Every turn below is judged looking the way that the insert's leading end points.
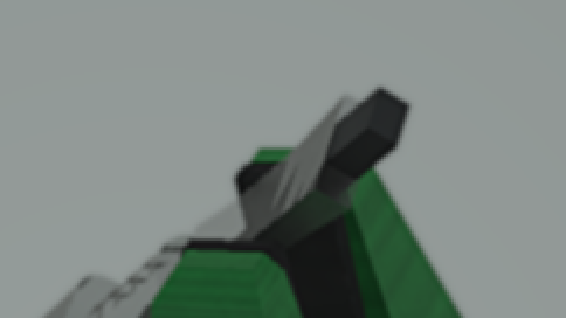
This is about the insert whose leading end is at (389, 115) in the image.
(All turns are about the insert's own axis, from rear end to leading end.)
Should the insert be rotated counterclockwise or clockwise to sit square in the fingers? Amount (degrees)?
counterclockwise, 15°
